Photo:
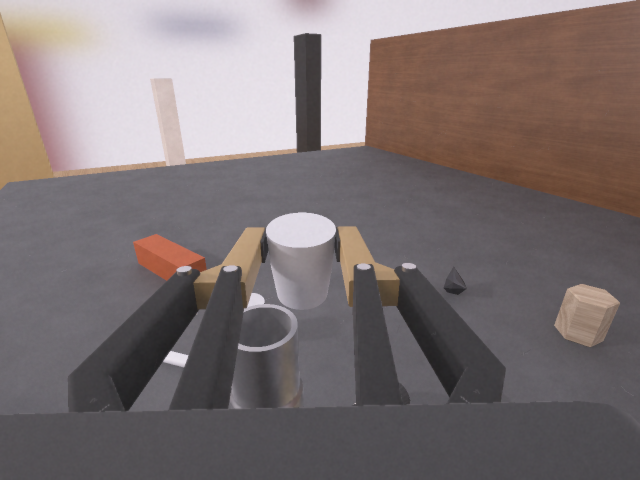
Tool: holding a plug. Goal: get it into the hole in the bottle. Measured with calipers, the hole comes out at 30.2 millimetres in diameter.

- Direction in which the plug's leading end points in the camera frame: [-0.01, 0.85, 0.53]
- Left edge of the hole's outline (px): (229, 328)
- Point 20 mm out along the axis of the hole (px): (258, 291)
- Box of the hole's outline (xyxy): [229, 307, 291, 347]
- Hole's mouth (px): (261, 325)
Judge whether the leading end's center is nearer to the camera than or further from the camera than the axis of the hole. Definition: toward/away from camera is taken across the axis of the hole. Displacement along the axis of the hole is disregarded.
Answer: Further
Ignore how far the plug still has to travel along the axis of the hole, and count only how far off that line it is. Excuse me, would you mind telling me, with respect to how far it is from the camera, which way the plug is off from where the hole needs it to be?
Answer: Too far from the camera
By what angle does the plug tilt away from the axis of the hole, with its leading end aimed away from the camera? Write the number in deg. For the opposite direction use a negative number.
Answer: +7
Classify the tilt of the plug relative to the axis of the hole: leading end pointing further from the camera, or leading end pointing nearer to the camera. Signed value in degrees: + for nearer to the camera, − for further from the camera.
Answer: -7
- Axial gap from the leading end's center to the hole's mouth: 1.16 cm
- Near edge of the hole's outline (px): (260, 347)
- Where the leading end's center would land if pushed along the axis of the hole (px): (303, 311)
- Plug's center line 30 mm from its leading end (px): (301, 242)
